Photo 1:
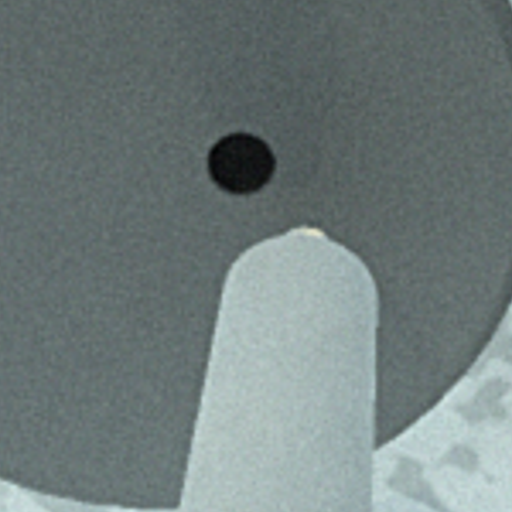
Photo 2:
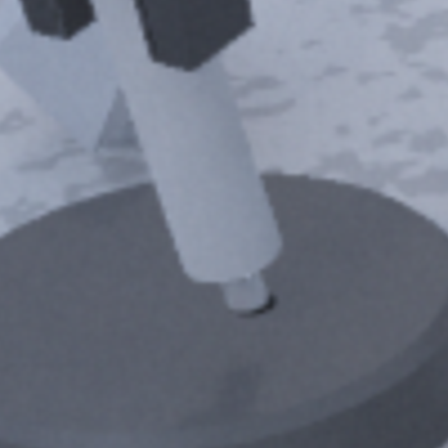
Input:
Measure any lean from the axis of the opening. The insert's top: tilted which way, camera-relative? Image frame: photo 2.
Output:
Toward the camera.
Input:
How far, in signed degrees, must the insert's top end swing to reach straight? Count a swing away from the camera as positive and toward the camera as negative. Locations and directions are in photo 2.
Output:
+2.2°
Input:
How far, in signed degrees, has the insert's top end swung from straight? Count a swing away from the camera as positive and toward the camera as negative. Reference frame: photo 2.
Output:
-2.2°
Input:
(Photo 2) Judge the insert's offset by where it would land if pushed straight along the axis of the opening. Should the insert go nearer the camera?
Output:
No
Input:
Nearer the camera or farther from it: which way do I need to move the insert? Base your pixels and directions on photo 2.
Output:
Farther from it.
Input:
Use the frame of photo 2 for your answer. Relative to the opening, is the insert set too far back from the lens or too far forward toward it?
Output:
Too far forward toward the lens, 6.8 mm.
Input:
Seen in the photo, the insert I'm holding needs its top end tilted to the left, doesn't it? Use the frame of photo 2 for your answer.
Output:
No
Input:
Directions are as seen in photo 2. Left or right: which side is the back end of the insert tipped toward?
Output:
Left
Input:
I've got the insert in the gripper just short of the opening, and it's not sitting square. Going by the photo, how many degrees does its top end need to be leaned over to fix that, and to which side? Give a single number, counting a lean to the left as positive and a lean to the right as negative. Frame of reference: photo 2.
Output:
-7.4°
